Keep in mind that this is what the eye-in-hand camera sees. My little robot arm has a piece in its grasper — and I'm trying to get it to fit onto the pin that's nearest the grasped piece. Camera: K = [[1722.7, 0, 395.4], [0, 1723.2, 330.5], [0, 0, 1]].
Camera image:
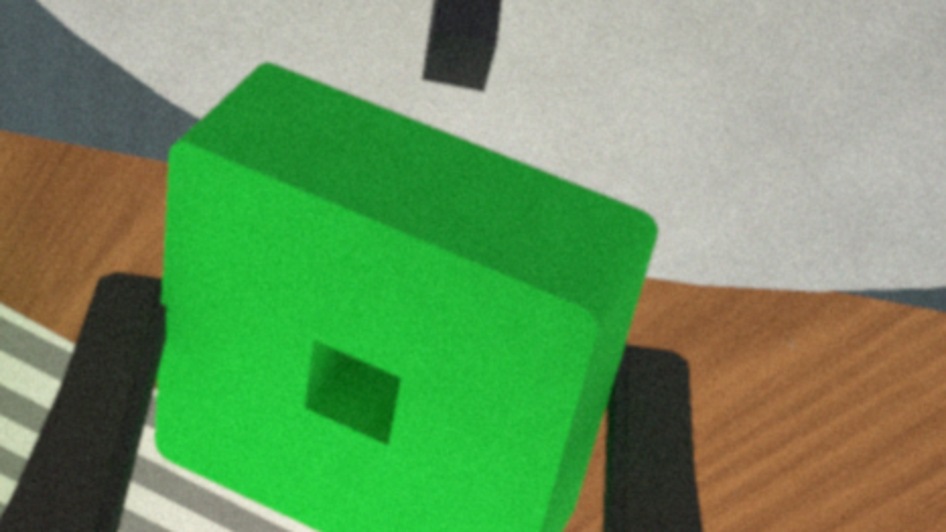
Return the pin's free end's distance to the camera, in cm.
16.7 cm
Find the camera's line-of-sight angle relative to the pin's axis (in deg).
41 degrees
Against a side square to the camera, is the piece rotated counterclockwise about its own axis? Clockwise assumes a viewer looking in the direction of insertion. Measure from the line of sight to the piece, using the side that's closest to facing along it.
Yes
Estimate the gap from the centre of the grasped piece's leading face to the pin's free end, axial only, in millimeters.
24.8 mm
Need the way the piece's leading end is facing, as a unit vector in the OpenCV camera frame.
[0.44, -0.57, 0.70]
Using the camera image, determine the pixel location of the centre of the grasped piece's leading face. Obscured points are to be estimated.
(422, 299)
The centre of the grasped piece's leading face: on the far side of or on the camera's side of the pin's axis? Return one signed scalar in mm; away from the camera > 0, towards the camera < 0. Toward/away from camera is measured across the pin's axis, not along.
6.4
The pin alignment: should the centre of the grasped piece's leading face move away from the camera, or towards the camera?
Towards
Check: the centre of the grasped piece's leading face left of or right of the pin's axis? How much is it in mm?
Left, 0.5 mm
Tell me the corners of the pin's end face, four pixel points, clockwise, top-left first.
(432, 31), (497, 44), (484, 92), (421, 79)
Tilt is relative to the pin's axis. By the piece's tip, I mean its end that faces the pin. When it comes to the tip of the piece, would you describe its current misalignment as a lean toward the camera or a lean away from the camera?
Away
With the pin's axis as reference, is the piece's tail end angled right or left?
Left
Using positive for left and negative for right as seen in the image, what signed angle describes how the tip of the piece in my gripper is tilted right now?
-21°
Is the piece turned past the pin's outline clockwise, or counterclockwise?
counterclockwise
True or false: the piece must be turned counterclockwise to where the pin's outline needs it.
False
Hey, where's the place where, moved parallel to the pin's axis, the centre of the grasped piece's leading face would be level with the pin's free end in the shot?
(447, 111)
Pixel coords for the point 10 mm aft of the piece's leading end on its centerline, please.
(372, 365)
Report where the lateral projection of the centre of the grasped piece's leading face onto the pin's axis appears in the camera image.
(435, 251)
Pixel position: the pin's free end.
(458, 62)
